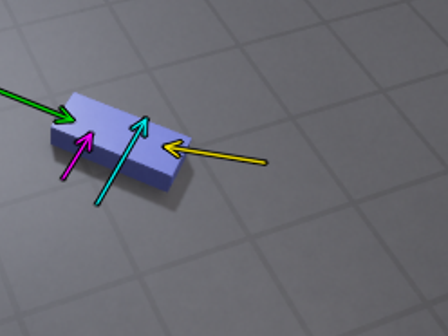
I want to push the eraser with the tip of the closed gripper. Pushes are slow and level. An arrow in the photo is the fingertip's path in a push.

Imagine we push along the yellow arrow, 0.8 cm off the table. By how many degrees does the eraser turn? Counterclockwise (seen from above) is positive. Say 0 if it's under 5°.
0
